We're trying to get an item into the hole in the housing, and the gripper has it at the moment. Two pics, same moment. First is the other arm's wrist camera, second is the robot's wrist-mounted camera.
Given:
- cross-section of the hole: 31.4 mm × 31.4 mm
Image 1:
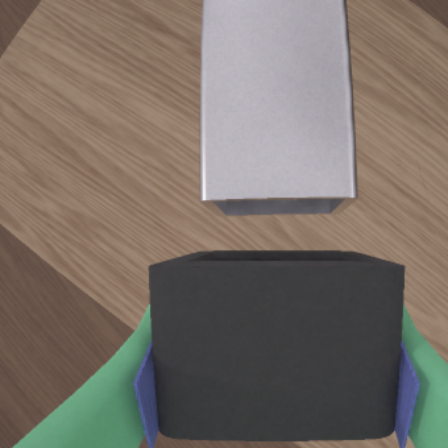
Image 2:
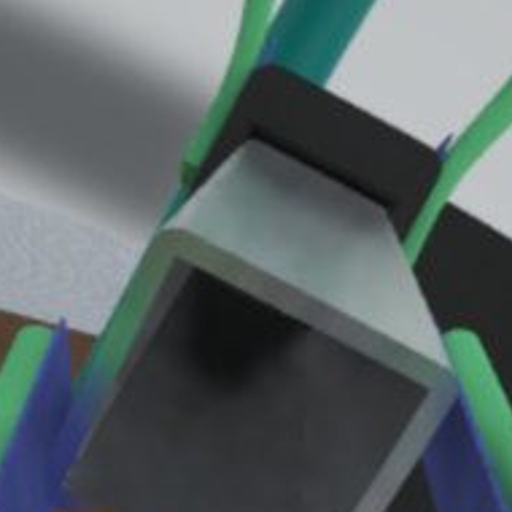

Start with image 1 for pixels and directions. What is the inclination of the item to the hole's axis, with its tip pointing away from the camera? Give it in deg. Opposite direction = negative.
-4
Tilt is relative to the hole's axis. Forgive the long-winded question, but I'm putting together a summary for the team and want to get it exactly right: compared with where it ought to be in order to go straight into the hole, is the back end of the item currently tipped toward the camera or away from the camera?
Away
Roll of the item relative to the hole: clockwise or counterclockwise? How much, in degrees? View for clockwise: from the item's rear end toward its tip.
0 degrees
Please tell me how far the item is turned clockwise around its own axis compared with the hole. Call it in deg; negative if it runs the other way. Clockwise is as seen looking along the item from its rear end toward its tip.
0
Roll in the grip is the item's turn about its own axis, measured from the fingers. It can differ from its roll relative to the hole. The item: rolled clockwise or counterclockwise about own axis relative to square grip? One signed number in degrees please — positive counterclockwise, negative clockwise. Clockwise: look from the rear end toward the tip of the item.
-27
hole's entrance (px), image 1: (279, 255)
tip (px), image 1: (278, 207)
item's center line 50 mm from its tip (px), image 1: (274, 6)
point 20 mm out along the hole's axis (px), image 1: (279, 163)
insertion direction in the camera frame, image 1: [0.00, 0.98, 0.18]
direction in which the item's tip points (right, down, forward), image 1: [0.02, 0.99, 0.11]
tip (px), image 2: (281, 243)
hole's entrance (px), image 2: (284, 234)
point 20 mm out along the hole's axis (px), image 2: (281, 246)
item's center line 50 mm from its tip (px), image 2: (266, 313)
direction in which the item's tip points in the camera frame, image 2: [0.08, -0.32, 0.94]
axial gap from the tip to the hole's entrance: 10 mm
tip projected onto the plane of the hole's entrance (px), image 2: (282, 237)
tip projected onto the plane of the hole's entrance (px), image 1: (278, 255)
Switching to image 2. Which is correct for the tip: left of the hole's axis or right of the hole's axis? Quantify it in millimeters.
0 mm
